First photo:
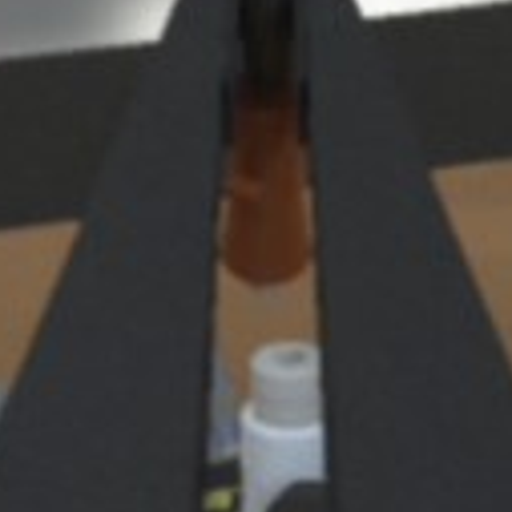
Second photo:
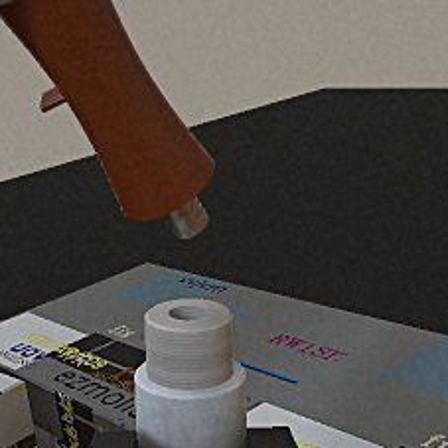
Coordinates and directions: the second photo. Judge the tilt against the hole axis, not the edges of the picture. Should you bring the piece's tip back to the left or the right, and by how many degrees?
The left, 26°
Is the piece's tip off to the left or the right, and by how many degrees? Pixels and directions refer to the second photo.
The right, 26°
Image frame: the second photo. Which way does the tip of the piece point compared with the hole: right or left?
Right
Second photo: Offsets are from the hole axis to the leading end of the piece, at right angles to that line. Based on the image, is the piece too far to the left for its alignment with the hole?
No
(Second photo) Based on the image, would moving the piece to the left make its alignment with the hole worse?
No
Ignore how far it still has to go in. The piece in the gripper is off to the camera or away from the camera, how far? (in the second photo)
Away from the camera, 3.9 mm.
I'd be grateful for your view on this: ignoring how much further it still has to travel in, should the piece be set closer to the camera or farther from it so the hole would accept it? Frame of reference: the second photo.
closer
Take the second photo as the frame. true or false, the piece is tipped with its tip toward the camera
false
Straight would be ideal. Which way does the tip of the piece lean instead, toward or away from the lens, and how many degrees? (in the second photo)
Away from the lens, 17°
